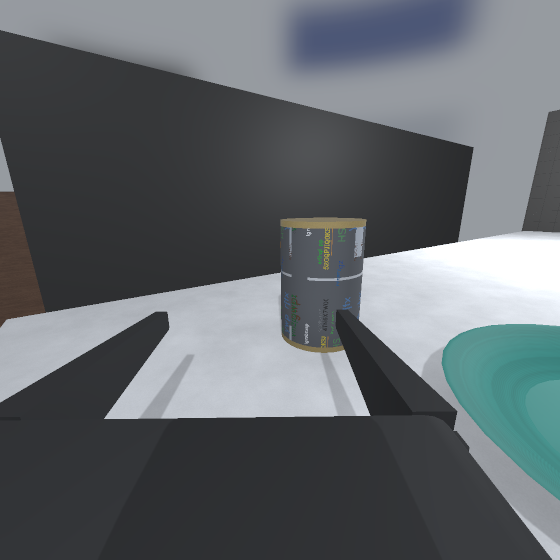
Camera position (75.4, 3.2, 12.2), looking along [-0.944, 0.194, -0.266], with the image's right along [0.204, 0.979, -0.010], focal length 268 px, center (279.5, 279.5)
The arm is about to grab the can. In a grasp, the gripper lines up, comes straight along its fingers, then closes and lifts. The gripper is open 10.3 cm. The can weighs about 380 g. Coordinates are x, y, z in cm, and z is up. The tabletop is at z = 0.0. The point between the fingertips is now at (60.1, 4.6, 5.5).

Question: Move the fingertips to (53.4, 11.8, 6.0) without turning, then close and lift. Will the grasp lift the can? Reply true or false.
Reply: true

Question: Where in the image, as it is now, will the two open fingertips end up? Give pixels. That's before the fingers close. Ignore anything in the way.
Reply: (267, 277) and (381, 276)

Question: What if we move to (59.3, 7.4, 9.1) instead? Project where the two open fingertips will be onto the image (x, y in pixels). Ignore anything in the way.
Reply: (211, 258) and (375, 256)

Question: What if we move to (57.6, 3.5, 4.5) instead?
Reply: (159, 320) and (306, 318)

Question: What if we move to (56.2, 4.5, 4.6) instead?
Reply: (177, 310) and (313, 308)

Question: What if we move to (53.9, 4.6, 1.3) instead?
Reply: (187, 336) and (305, 335)

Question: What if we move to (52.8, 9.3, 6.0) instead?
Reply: (238, 277) and (352, 276)

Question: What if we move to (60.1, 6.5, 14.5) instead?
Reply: (184, 162) and (375, 161)

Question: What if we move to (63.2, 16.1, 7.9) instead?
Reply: (369, 283) and (551, 281)

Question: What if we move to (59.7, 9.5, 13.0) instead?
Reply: (242, 192) and (417, 191)
